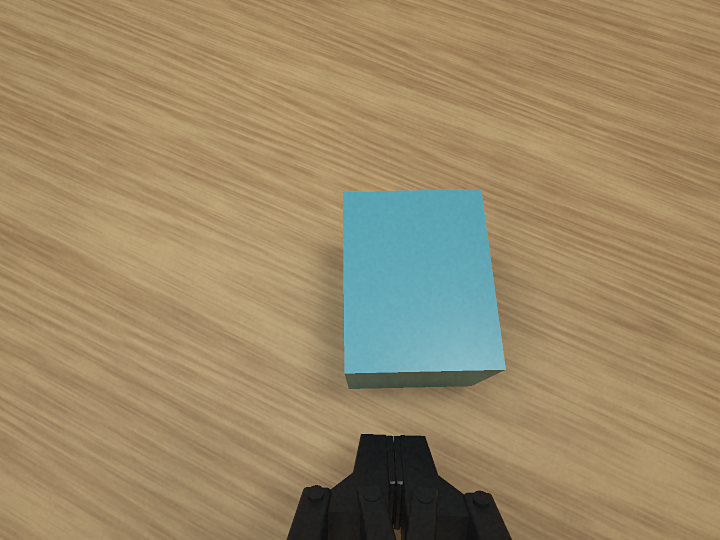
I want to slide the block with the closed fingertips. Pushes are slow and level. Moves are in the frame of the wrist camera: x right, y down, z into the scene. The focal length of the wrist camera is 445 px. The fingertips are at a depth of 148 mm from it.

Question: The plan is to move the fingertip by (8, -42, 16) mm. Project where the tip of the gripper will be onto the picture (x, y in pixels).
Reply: (411, 324)

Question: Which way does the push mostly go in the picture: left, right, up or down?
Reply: up

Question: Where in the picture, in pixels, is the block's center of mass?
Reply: (411, 295)

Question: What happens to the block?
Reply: It slides along with almost no turn.

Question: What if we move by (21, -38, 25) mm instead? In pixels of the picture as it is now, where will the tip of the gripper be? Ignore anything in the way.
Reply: (441, 333)

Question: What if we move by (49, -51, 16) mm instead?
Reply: (521, 301)

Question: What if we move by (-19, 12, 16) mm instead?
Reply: (338, 470)

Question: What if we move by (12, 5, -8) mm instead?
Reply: (432, 484)

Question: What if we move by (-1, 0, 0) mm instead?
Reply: (388, 457)
